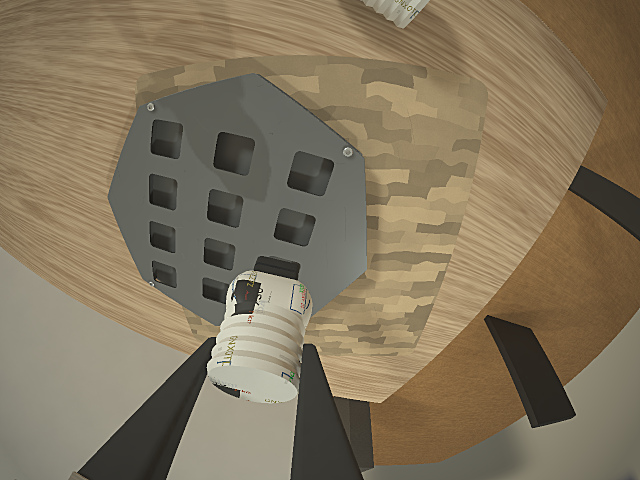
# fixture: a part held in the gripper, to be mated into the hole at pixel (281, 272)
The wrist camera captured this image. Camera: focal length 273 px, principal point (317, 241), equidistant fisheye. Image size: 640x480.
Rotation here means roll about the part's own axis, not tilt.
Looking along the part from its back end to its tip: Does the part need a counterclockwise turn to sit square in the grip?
yes
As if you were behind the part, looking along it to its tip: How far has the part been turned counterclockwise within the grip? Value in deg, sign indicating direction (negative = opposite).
-14.3
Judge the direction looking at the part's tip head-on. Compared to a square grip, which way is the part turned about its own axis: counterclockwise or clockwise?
counterclockwise
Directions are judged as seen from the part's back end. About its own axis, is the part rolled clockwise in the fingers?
yes
